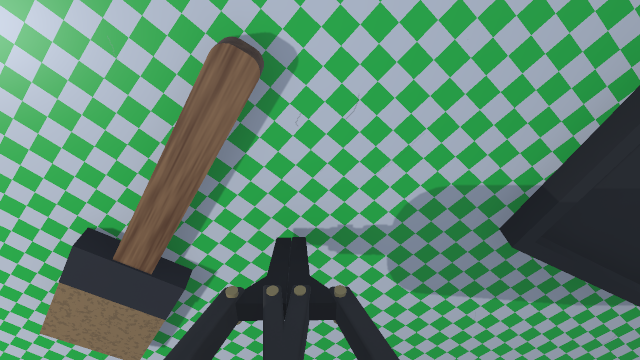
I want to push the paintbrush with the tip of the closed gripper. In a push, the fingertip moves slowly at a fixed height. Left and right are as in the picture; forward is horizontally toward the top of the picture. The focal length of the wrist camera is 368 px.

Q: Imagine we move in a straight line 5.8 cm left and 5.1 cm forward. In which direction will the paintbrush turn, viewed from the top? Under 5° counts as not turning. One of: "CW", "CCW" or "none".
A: CCW

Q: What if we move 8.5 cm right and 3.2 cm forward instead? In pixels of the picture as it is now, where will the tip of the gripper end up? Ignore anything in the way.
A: [491, 184]
